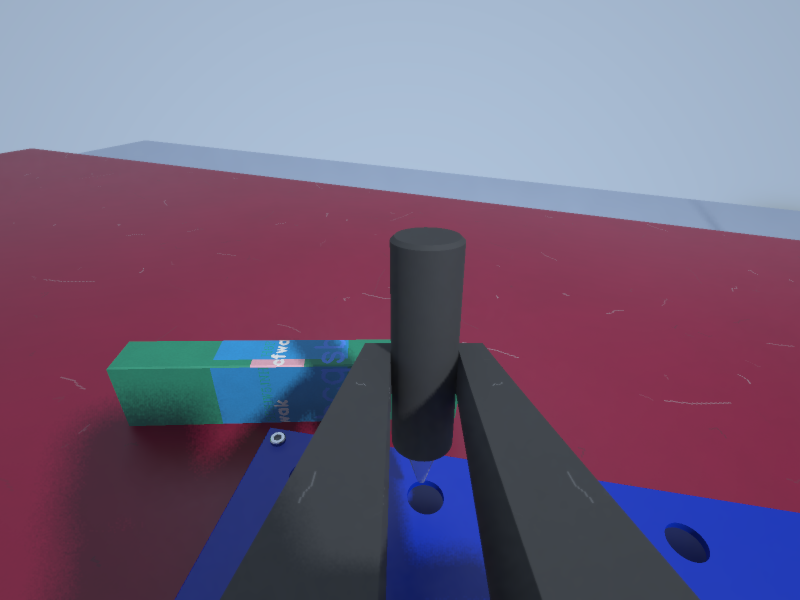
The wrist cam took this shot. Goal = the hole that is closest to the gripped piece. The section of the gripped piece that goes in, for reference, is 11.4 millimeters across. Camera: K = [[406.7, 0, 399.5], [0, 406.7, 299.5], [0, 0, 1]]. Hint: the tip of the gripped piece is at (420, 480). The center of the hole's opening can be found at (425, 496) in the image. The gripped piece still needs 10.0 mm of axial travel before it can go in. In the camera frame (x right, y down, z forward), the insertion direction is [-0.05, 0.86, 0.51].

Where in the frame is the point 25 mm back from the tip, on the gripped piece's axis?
(422, 416)

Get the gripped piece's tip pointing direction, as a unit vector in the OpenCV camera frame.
[0.00, 0.91, 0.41]

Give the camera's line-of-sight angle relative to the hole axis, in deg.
34

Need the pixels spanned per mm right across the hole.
3.1

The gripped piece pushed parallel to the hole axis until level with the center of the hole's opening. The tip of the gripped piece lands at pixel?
(418, 499)

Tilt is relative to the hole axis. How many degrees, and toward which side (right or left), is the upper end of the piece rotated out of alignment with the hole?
4° to the left

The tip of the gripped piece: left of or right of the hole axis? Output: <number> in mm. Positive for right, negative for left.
-2.1

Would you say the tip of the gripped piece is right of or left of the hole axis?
left

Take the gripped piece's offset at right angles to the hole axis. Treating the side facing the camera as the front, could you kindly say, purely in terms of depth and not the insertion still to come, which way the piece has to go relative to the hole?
Toward the back

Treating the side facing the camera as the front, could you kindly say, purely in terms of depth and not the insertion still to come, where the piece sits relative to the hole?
In front of it

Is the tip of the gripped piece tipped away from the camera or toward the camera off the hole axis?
toward

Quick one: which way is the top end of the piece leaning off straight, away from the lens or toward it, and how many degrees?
Away from the lens, 6°
